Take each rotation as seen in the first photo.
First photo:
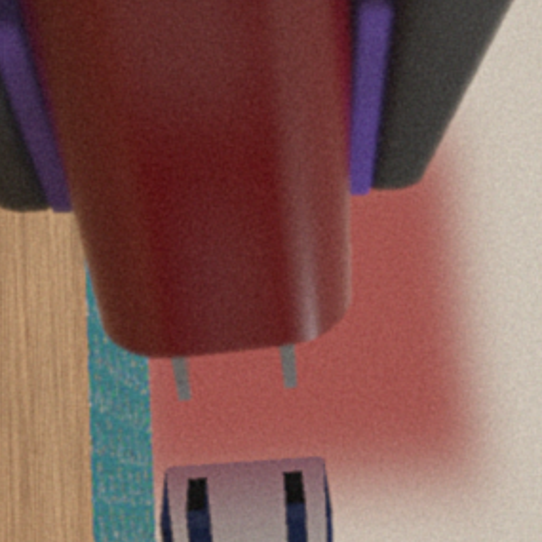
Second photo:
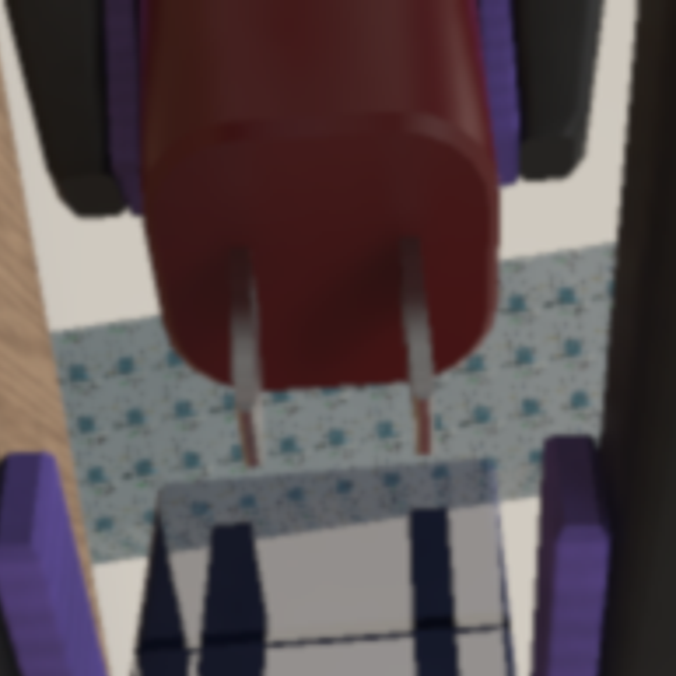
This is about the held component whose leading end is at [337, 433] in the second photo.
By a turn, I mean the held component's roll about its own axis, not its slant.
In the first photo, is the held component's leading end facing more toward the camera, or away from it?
Away
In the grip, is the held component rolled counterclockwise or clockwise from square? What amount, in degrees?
3 degrees counterclockwise
